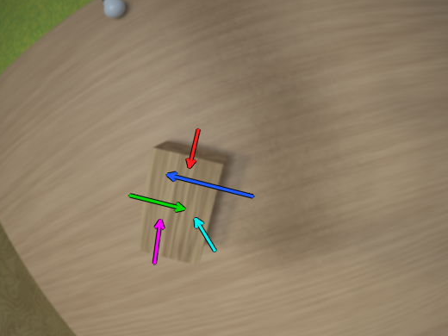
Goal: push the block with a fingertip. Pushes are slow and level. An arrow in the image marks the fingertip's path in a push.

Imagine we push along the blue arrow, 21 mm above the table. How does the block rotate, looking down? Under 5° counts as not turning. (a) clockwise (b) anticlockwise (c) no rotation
b
